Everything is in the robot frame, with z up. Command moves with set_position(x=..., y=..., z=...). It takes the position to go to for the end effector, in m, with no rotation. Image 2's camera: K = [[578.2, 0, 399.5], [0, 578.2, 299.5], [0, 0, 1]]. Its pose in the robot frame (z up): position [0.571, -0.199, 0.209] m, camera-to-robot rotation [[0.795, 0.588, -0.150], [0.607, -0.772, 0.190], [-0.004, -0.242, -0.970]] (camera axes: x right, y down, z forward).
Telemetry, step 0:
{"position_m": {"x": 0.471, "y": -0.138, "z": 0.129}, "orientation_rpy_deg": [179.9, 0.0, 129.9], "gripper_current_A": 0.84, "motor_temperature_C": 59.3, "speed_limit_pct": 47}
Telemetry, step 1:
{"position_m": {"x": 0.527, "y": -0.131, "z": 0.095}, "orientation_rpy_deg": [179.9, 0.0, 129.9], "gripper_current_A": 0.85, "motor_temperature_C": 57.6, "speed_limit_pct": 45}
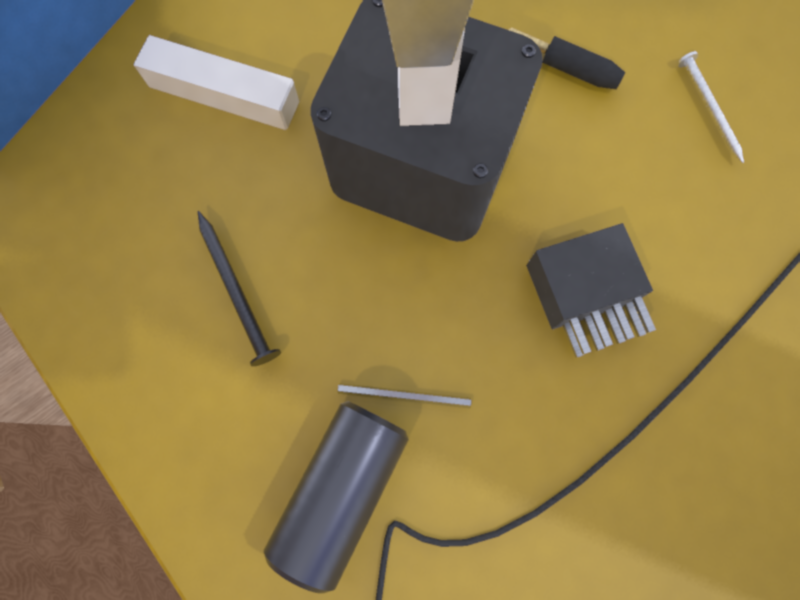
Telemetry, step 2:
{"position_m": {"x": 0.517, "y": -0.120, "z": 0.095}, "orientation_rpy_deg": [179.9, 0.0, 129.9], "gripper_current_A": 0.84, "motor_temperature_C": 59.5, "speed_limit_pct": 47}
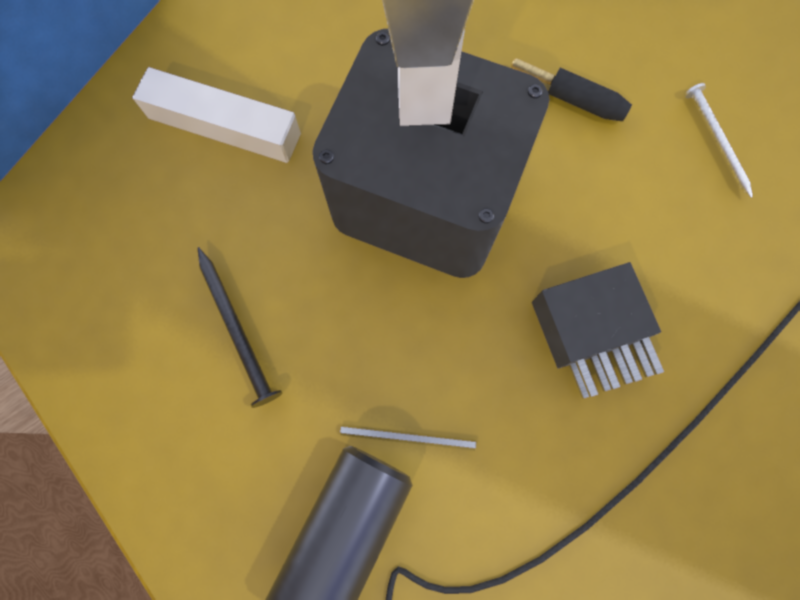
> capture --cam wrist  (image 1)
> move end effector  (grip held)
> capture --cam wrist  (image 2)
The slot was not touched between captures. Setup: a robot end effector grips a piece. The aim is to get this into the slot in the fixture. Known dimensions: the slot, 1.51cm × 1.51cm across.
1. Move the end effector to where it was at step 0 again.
set_position(x=0.471, y=-0.138, z=0.129)
